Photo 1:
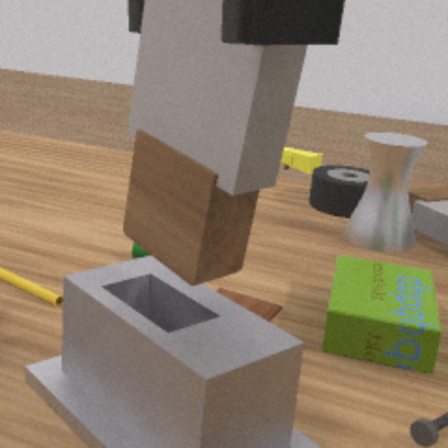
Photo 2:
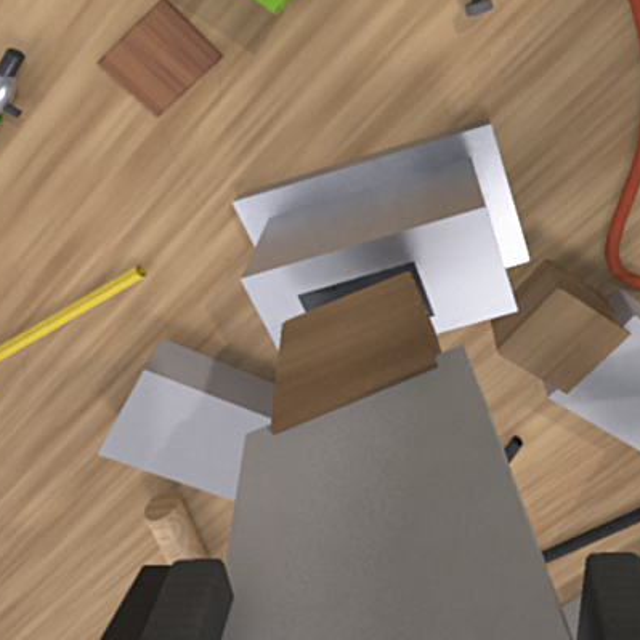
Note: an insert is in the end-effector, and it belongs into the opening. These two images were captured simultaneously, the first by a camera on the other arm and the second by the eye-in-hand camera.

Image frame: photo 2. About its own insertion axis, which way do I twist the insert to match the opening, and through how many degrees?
Clockwise, through 1.6 degrees.
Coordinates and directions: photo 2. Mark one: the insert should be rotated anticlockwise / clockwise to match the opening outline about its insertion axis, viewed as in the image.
clockwise
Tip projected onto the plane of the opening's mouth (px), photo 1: [176, 298]
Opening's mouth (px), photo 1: [158, 300]
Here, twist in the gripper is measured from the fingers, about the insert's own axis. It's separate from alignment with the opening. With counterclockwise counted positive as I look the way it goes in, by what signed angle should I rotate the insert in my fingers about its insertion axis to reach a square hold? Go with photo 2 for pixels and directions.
-16.8°
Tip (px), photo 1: [179, 253]
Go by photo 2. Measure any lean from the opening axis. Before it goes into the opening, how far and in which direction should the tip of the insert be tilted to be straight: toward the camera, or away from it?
3.2° toward the camera
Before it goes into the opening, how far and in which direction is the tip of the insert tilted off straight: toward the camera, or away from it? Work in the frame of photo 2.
3.2° away from the camera
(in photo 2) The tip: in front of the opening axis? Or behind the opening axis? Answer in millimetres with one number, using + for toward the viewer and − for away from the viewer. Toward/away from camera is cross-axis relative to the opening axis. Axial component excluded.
+5.2
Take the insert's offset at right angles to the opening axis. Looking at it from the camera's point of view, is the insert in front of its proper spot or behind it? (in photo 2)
front
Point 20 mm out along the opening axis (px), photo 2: [361, 363]
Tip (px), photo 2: [360, 322]
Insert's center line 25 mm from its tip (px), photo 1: [195, 166]
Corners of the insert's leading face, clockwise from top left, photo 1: [124, 234], [169, 224], [238, 272], [191, 286]
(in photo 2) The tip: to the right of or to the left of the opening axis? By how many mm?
1.2 mm left
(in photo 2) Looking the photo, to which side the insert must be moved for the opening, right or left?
Right
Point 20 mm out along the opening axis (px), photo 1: [163, 230]
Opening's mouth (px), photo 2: [367, 305]
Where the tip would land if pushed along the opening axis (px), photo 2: [364, 288]
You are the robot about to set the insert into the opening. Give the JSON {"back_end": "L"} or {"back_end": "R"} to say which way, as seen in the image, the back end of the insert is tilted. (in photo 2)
{"back_end": "R"}
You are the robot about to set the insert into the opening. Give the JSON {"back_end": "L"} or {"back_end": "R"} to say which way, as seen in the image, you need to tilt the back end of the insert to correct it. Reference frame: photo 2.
{"back_end": "L"}
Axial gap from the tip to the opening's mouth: 13.1 mm
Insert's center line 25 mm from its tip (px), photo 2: [369, 406]
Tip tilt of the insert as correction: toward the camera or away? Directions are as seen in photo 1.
As correction, the tip should be tilted 6.4° toward the camera.
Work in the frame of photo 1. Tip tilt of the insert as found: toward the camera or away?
As found, the tip is tilted 6.4° away from the camera.
